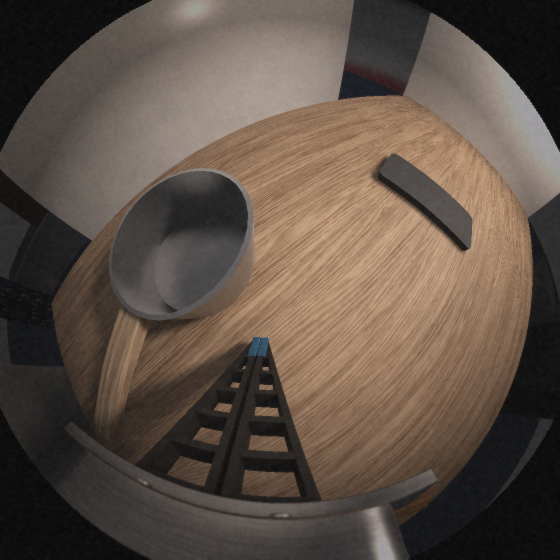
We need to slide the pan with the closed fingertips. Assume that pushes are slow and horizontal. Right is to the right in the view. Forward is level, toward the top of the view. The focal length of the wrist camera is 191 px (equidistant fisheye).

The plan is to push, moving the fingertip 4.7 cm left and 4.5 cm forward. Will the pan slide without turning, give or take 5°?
Yes.

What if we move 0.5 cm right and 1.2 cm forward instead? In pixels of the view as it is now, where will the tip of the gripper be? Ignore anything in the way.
(268, 326)

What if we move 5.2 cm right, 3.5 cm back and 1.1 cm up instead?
(331, 387)

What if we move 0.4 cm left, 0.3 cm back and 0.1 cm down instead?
(256, 345)

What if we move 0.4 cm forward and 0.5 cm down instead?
(261, 336)
